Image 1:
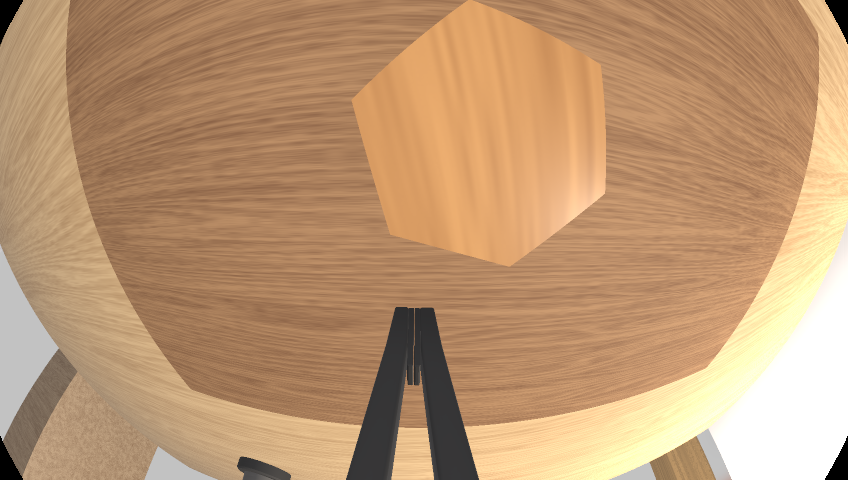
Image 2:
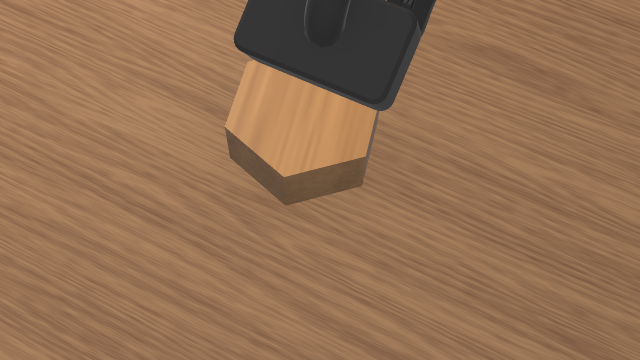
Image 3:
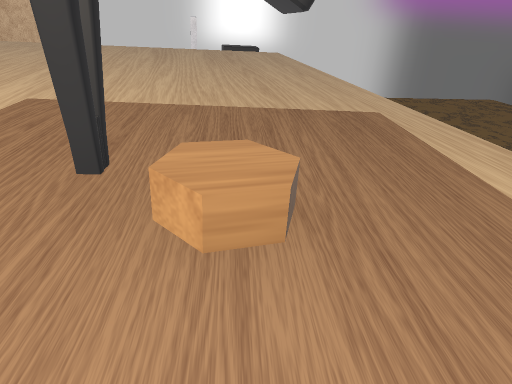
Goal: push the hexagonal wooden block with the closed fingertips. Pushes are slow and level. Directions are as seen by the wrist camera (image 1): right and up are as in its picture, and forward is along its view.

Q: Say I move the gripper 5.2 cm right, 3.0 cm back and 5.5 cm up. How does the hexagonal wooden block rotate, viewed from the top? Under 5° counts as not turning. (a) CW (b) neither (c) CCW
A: c
